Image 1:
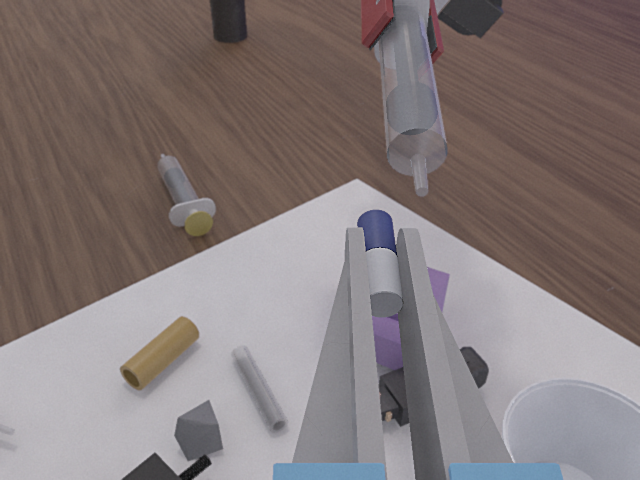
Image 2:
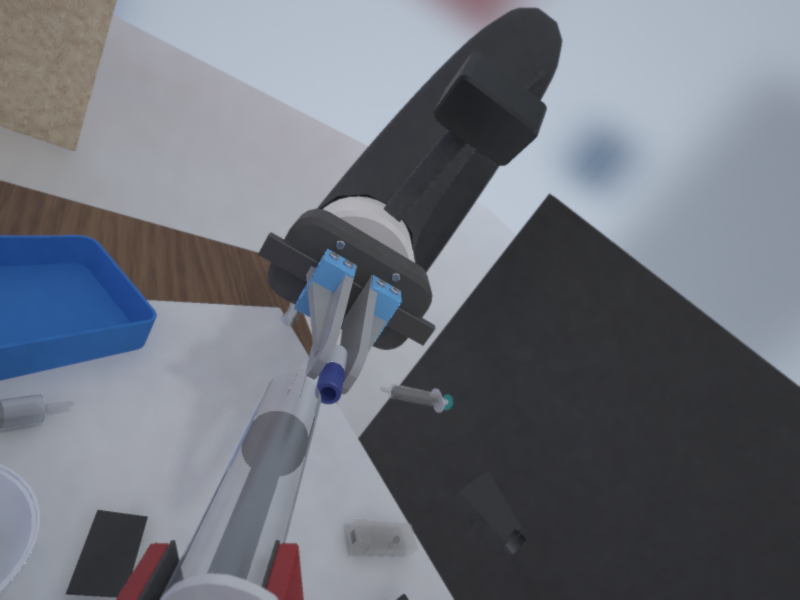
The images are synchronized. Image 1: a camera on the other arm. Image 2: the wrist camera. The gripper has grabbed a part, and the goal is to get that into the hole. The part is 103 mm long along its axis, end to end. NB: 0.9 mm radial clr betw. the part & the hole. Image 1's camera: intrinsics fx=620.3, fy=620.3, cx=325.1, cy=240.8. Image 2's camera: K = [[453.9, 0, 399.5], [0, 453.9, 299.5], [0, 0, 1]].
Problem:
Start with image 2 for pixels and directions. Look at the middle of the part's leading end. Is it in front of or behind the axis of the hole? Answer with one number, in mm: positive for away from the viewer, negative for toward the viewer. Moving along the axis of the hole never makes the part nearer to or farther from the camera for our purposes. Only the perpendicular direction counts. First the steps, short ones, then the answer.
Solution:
Image 2: tip at (301, 373), hole at (327, 394)
Image 1: tip at (422, 191), hole at (374, 221)
Let g be the gap along the axis, d the offset away from image 2's camera, and s the offset to the right in image 2
s ≈ -10.2 mm
In image 2 it looks -5.1 mm out along the axis: 0.56 g + 0.82 d + 0.05 s = -5.1
In image 1 it looks 6.5 mm out along the axis: 0.68 g - 0.67 d + 0.31 s = 6.5
Solving: g = 5.2 mm, d = -9.1 mm
So: -9.1
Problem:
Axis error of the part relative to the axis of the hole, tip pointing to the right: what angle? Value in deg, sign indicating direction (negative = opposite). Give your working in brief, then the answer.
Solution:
Tip at (301, 373)
50 mm back along its center line: (262, 479)
If it were straight, that would be at (264, 490)
The difference has a component of 3.8 px to the left
At about 4.56 px/mm, that's 3.8 / 4.56 = 0.8 mm
Its tail end leans asin(0.8 / 50) = 1° that way, so its tip points to the right
So: 1
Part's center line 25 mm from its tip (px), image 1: (414, 133)
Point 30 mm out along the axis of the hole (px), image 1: (367, 153)
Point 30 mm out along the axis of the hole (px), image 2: (315, 453)
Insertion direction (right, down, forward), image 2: [-0.03, -0.38, 0.93]
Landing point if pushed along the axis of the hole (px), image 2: (304, 365)
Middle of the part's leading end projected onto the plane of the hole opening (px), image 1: (424, 204)
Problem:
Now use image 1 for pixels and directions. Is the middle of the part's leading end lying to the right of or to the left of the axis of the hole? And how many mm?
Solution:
13.2 mm right
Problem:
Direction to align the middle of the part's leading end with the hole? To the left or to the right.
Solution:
Left
